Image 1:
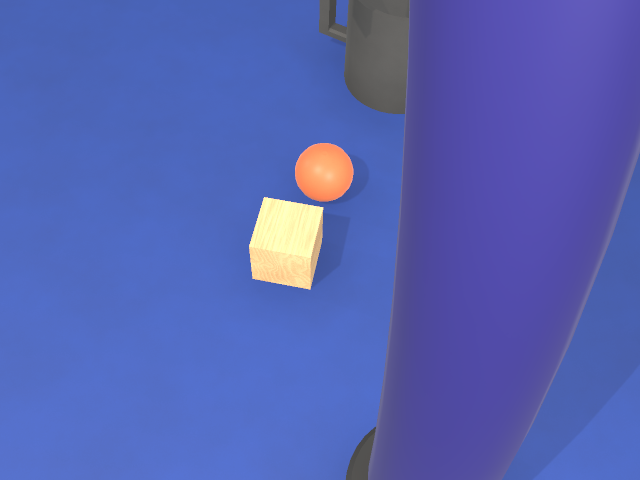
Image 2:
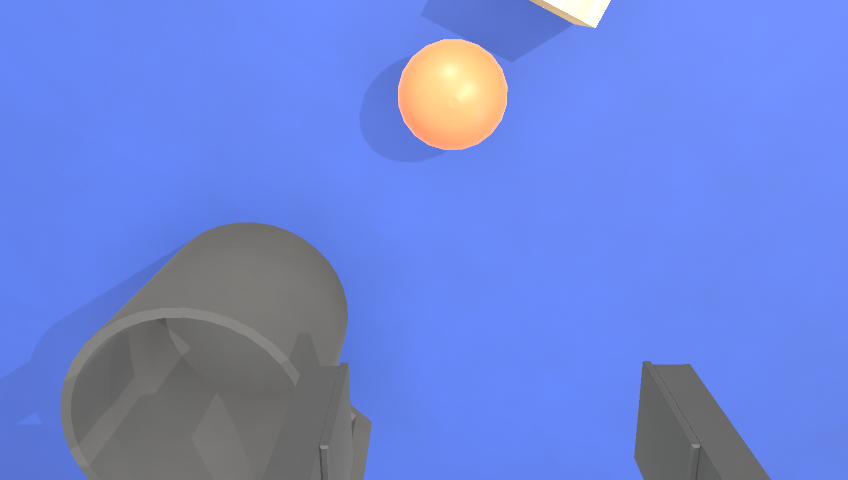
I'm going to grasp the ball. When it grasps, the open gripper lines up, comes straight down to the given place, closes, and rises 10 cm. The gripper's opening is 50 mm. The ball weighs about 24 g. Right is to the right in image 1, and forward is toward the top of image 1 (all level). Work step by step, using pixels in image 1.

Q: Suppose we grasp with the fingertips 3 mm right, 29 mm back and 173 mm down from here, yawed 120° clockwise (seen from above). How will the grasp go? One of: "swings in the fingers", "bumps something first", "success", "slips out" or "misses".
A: Open fingertips: (303, 194) and (321, 142)
Their height above the table: 24 mm
Way in: clear.
The fingers overlap it by 18 mm from their tips.
Width at the pads: 41 mm
Once gripped, the pads press on it about 10° from head-on.
Weight: about 24 g
Center of mass: (324, 172), 8 mm horizontally from the middle of where it's gripped
The pads can hold that.
Answer: success
